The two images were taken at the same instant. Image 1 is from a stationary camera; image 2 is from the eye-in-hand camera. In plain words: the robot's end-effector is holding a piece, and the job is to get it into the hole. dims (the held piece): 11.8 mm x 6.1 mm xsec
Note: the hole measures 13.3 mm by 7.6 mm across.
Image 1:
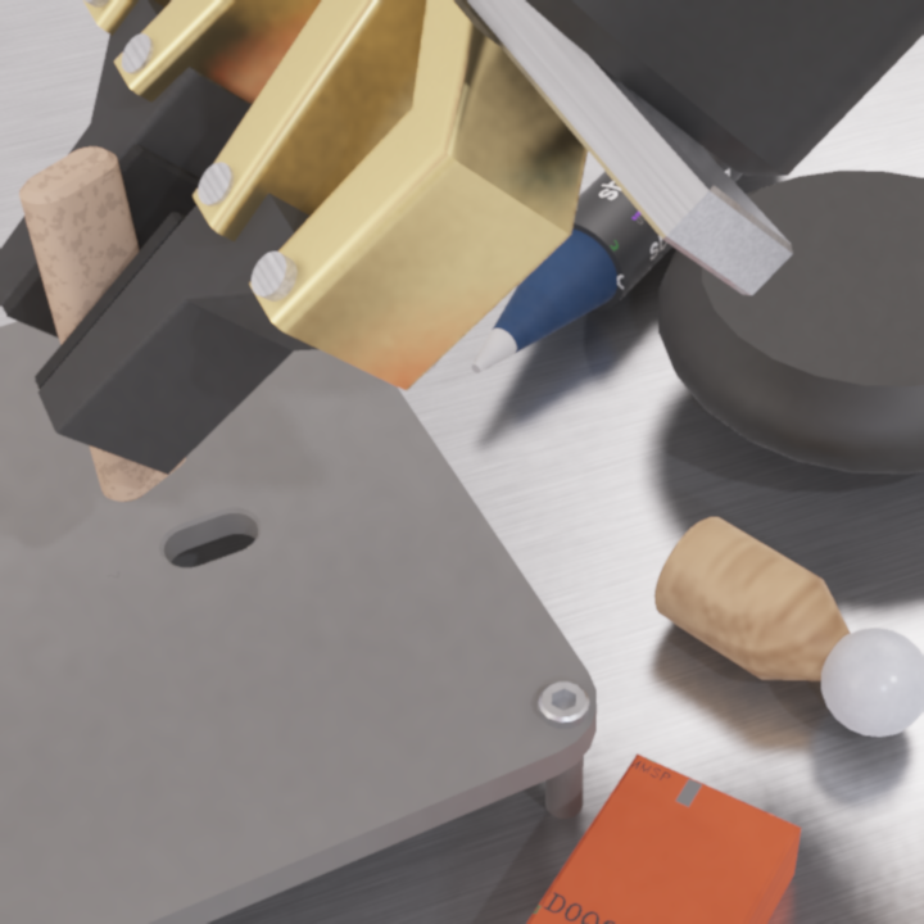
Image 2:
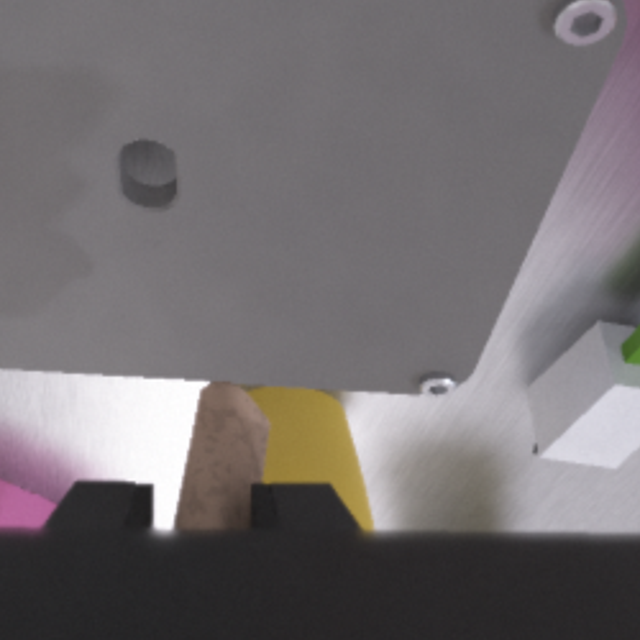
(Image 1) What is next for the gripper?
Tilt the piece's rear end 6.0 degrees to the near side, pivoting on its tip. Turn it 27.3 degrees clockwise, as seen from its rear end. Move the piece 6 mm right and 15 mm to the far side. Then push it straight in.

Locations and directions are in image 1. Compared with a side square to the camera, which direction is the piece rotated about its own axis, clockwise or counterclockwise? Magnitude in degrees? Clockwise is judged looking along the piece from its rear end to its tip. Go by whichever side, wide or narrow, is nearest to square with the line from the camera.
35.3 degrees counterclockwise

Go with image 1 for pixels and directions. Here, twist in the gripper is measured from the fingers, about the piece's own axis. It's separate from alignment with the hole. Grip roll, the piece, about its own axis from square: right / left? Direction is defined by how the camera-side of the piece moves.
right
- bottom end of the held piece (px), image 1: (146, 476)
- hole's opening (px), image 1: (210, 537)
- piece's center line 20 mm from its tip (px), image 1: (111, 340)
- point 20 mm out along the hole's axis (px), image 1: (188, 432)
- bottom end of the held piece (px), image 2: (236, 403)
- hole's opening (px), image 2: (147, 178)
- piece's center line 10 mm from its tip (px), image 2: (223, 481)
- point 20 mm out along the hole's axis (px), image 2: (129, 300)
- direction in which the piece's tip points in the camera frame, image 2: [0.17, -0.74, 0.65]
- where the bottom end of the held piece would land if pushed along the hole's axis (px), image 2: (244, 225)
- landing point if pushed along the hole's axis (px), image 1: (181, 626)

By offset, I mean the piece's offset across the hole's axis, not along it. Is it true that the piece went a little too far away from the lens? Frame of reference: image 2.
Yes

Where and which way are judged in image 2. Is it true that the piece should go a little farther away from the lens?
No
